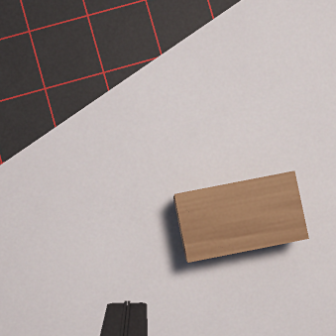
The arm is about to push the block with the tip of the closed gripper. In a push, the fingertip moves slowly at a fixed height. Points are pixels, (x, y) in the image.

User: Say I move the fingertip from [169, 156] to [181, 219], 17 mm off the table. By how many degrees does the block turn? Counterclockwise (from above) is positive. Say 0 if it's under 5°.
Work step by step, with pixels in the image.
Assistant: In the image, it goes mostly down.
The center of mass is at [238, 216].
The push's line passes left of the center of mass.
Pushing down, left of the center of mass, turns it counterclockwise.
Answer: 26
